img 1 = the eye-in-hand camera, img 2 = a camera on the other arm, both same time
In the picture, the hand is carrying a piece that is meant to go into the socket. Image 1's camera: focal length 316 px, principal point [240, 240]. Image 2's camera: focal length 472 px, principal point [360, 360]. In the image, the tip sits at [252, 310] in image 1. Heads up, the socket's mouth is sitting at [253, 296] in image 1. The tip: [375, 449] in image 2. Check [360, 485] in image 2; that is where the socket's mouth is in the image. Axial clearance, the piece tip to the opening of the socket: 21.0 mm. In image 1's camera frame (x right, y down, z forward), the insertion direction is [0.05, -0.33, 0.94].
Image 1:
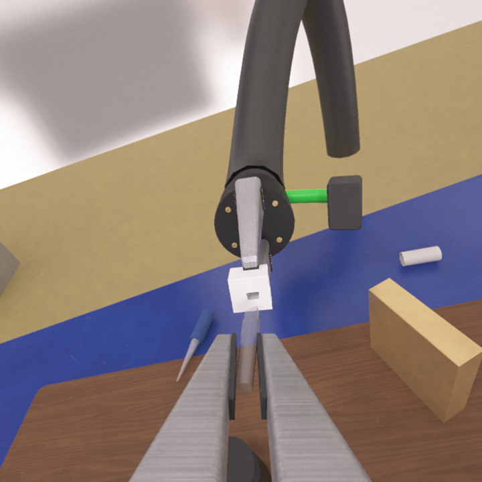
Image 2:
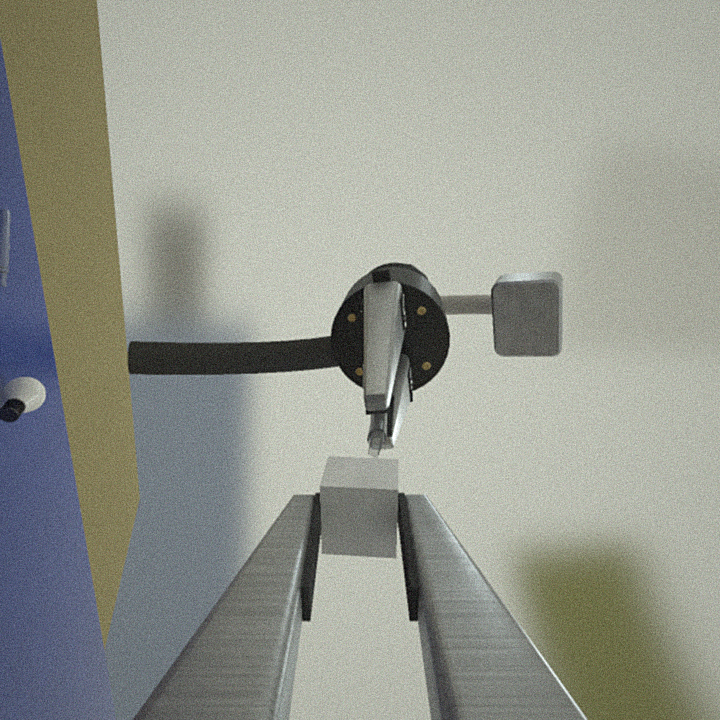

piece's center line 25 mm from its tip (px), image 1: [248, 342]
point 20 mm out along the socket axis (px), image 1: [252, 315]
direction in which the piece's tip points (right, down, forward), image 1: [0.10, -0.33, 0.94]
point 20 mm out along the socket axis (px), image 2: [365, 452]
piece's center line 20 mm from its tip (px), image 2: [378, 426]
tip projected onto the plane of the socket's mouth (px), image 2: [371, 483]
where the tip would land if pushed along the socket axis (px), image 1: [253, 290]

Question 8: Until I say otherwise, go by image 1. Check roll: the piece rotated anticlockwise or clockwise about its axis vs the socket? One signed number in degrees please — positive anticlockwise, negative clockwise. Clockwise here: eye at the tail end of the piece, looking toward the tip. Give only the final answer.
18

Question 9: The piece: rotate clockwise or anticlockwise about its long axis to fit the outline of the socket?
clockwise

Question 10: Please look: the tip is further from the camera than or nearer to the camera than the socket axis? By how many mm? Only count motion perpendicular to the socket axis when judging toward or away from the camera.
nearer, 3.4 mm

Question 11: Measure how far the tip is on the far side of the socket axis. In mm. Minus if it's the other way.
-3.4

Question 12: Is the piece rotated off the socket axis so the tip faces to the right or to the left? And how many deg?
right, 3 deg

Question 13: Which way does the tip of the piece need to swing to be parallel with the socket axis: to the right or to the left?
left
